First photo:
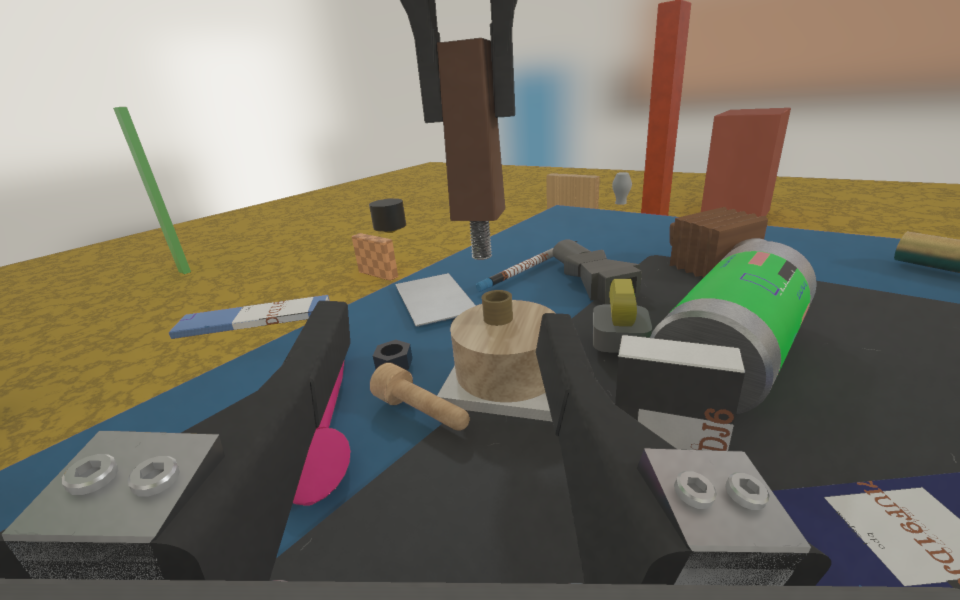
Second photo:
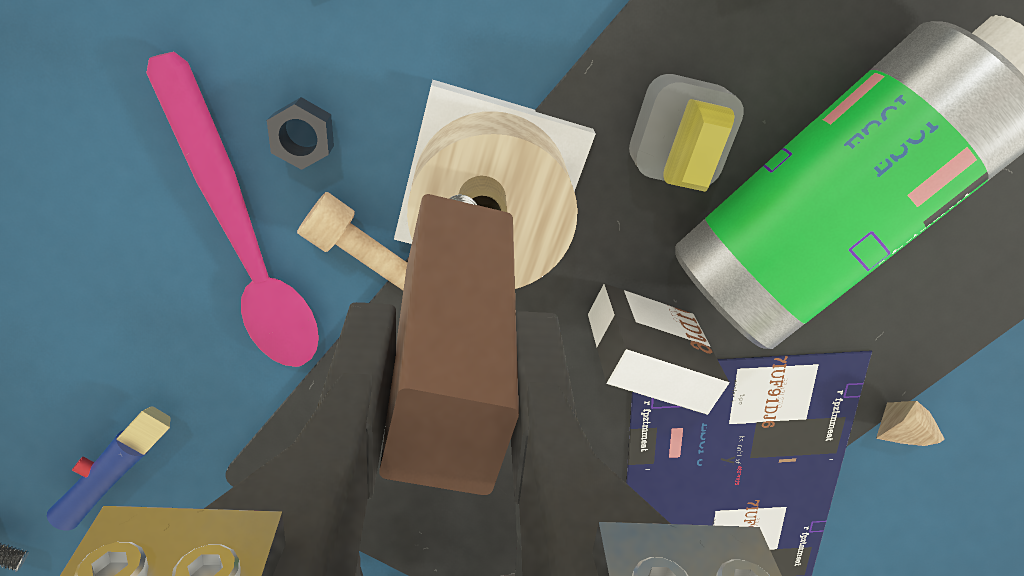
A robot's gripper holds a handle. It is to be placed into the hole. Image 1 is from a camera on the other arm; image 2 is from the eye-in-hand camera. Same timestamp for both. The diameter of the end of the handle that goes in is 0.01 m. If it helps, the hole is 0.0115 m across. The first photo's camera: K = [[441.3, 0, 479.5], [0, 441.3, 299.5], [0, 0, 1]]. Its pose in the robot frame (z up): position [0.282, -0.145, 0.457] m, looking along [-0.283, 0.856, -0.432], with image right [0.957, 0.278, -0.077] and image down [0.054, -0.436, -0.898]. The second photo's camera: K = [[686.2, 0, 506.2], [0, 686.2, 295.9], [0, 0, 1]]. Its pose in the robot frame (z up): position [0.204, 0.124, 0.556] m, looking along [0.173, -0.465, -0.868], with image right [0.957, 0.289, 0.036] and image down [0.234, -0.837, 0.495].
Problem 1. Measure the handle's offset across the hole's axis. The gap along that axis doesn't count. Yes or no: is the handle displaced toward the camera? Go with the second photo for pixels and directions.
Yes
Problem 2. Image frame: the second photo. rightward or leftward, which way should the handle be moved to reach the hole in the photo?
rightward
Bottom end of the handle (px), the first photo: [482, 256]
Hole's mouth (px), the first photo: [496, 296]
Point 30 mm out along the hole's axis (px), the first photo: [492, 238]
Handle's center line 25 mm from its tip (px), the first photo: [478, 207]
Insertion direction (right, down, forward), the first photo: [0.08, 0.90, 0.43]
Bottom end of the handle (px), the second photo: [460, 210]
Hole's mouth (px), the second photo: [482, 214]
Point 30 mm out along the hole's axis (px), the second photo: [482, 258]
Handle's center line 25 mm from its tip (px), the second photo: [458, 250]
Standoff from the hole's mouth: 18.3 mm
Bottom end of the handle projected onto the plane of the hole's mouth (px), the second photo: [461, 186]
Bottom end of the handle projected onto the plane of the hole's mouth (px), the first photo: [484, 289]
